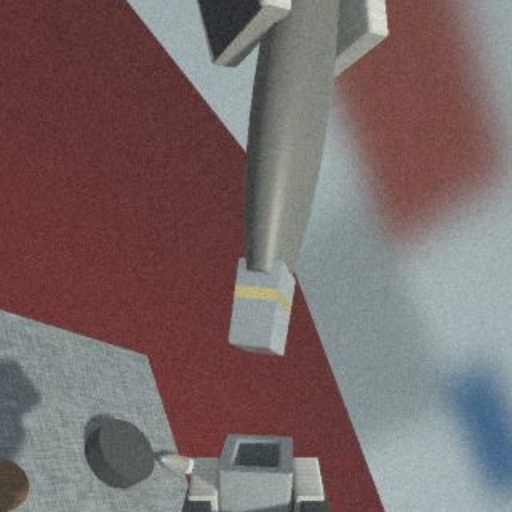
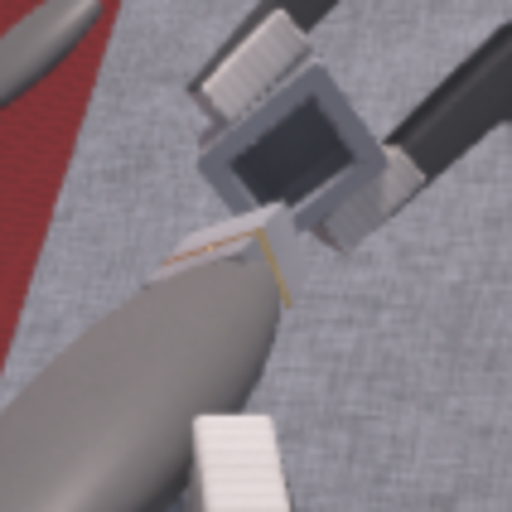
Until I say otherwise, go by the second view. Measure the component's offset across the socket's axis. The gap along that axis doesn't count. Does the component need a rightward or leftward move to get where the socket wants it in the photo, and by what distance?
Rightward, 6.5 mm
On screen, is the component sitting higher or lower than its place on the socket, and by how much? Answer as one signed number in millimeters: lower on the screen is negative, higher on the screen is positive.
-7.4 mm
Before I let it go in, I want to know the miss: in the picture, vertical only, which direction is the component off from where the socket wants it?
Down
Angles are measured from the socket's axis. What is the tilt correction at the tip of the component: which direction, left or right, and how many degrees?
Left, 18°
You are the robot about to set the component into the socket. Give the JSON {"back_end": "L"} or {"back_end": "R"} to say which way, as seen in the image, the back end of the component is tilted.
{"back_end": "L"}
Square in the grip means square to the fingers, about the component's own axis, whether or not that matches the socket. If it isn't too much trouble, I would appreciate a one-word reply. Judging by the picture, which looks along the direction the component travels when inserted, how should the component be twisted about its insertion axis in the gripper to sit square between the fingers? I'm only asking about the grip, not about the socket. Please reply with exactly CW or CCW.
CW
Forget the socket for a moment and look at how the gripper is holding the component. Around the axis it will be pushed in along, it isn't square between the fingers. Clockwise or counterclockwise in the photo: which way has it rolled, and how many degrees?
counterclockwise, 28 degrees
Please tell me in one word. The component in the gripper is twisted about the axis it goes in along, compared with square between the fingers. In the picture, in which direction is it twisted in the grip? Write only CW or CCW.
CCW
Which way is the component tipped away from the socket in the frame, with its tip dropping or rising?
rising
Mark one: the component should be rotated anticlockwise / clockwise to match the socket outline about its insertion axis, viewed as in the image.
anticlockwise
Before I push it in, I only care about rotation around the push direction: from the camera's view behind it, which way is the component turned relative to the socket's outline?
Clockwise
